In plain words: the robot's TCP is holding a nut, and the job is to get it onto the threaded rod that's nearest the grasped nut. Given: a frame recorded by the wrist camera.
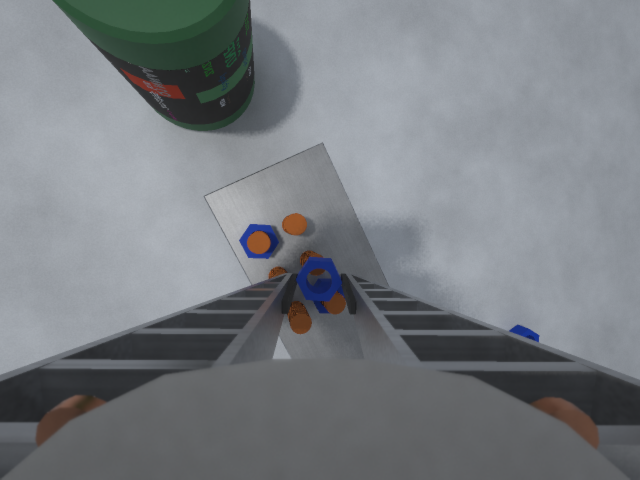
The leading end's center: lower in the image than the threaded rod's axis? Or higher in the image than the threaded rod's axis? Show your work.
Leading end at [319, 275], threaded rod at [316, 265]
Gap along the axis ≈ 7.0 mm
Pushed straight on, it lands at [316, 273]
Its miss has a component of 8.3 px down in the image
Scale that way ≈ 1.85 px/mm
Offset = 8.3 / 1.85 = 4.5 mm
=> lower
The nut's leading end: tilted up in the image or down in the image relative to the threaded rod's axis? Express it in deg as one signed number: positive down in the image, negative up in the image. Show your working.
Leading end at [319, 275]
10 mm back along its center line: [319, 281]
If it were straight, that would be at [323, 279]
The difference has a component of 1.4 px down in the image
At about 2.09 px/mm, that's 1.4 / 2.09 = 0.7 mm
Its back end leans asin(0.7 / 10) = 4° that way, so its leading end points up in the image
=> -4
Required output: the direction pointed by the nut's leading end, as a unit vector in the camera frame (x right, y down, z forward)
[0.00, -0.12, 0.99]
